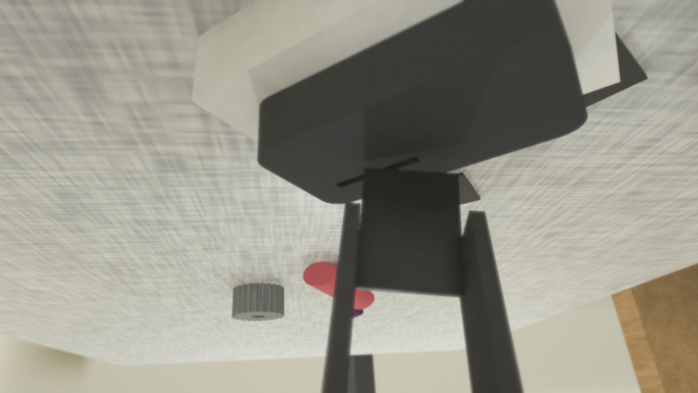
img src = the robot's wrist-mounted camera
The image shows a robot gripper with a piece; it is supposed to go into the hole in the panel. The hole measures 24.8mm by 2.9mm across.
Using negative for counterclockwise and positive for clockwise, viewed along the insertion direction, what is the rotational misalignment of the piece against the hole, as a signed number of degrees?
+32°
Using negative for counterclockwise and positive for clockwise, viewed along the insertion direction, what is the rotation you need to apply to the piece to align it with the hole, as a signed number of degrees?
-32°
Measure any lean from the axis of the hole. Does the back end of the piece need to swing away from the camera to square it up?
Yes
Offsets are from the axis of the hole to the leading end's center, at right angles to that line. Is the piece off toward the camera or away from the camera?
toward the camera
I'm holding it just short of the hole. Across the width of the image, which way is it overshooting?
To the right.
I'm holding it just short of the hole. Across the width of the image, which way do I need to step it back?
To the left.
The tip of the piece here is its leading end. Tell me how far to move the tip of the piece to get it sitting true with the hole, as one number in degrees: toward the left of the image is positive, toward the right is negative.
7°
